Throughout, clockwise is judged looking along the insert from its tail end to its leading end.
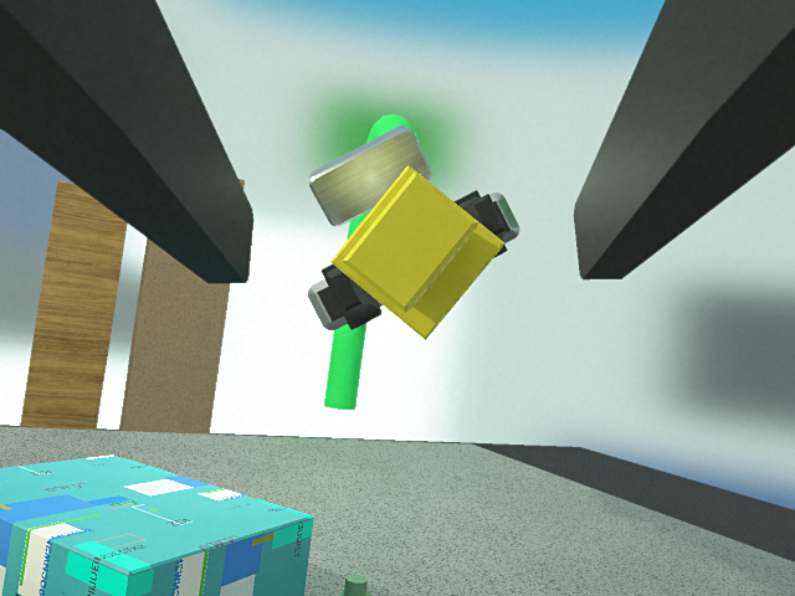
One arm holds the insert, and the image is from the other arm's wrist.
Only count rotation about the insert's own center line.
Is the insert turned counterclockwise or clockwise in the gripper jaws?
clockwise
